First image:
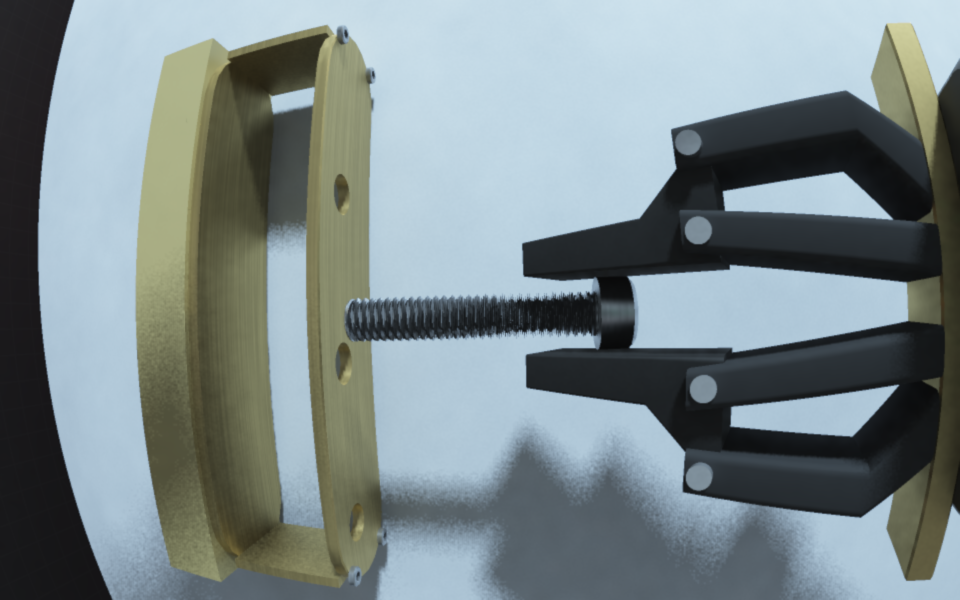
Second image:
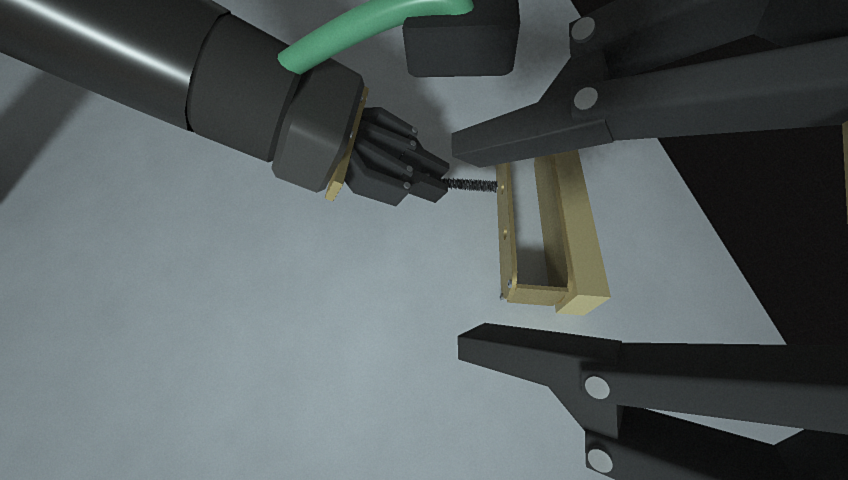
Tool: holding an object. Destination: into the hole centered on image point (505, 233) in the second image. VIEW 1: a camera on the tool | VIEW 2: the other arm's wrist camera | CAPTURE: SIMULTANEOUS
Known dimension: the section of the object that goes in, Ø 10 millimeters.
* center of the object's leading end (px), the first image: (351, 320)
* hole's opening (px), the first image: (342, 194)
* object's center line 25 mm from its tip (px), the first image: (459, 317)
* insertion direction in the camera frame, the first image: [-0.99, 0.03, 0.10]
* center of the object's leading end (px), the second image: (496, 186)
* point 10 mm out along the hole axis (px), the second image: (492, 232)
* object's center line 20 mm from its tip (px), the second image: (471, 185)
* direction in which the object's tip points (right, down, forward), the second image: [1.00, 0.08, -0.03]
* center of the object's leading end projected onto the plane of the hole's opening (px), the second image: (507, 187)
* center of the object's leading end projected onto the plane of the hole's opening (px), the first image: (319, 321)
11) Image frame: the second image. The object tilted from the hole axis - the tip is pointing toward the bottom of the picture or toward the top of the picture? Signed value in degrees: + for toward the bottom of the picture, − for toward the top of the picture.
0
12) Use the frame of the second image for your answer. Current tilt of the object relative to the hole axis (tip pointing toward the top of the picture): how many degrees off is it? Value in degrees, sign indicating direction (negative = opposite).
0
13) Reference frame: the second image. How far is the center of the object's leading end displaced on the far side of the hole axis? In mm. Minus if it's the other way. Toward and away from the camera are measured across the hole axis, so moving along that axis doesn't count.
8.6
